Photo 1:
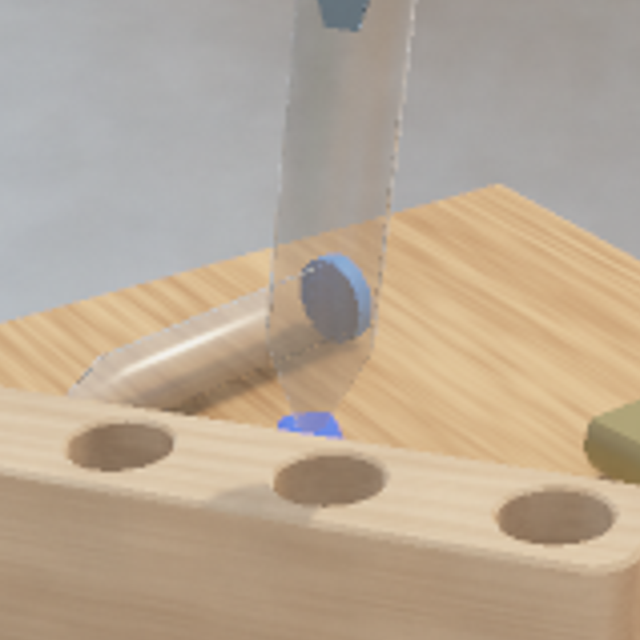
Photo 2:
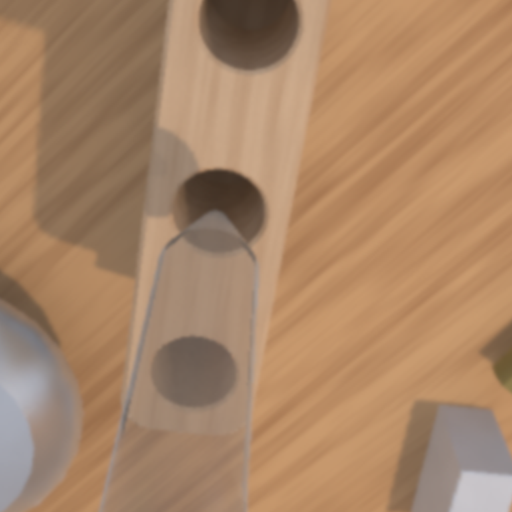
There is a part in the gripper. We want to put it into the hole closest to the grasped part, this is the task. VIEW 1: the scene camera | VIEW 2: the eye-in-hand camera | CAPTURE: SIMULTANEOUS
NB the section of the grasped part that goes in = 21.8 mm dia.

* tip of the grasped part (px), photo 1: (310, 425)
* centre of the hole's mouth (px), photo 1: (329, 477)
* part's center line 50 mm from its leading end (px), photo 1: (333, 205)
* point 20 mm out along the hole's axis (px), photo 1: (325, 390)
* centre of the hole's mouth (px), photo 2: (218, 213)
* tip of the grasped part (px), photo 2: (215, 220)
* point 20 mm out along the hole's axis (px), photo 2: (215, 249)
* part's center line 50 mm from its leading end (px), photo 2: (194, 370)
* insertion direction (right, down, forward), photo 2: [-0.06, -0.38, 0.92]
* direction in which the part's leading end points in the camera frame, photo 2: [-0.02, -0.50, 0.86]
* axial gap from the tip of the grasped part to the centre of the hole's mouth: 12 mm
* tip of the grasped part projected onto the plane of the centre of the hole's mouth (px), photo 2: (217, 200)
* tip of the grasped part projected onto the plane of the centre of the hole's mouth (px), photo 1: (312, 476)
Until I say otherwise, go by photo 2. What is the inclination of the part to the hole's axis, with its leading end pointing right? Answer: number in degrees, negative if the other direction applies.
1
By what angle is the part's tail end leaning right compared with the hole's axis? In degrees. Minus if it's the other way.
-1
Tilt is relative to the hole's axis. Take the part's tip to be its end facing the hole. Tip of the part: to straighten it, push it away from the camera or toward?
Away
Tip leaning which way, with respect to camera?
Toward the camera.
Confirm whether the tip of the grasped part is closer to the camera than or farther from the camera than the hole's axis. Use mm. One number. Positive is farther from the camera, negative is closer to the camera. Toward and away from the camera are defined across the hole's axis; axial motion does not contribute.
-3
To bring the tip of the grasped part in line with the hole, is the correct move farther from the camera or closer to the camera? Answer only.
farther
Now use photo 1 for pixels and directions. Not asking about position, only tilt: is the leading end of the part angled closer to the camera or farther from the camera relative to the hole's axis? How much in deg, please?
farther, 4°
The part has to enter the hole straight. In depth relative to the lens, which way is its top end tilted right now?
Toward the lens
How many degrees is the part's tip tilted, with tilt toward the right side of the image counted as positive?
-7°
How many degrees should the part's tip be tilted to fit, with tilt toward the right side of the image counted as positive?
7°
